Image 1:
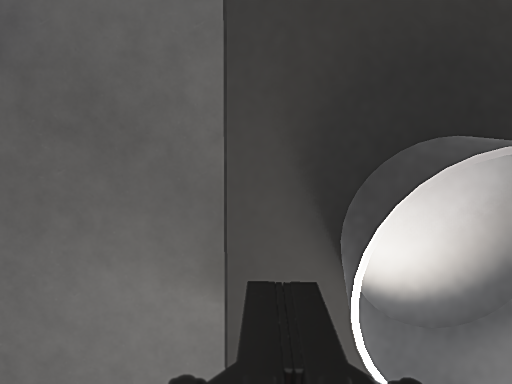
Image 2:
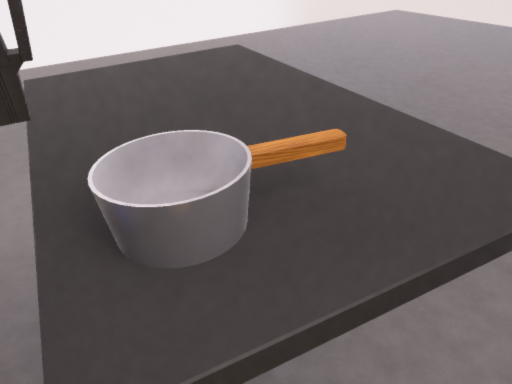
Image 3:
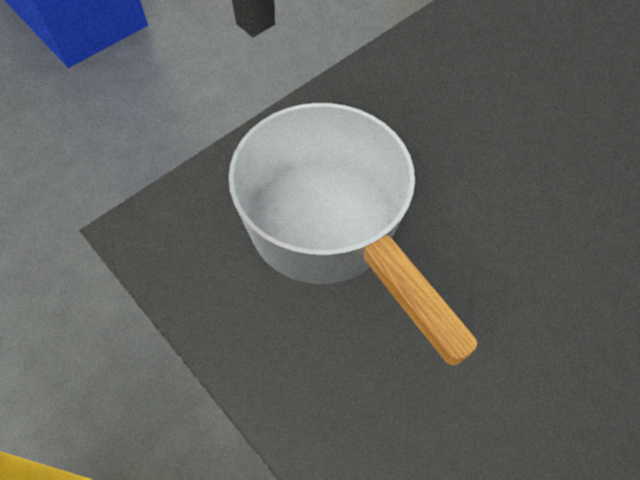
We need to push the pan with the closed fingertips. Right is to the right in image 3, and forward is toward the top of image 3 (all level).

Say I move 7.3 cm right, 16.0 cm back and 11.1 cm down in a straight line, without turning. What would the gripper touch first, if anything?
The pan
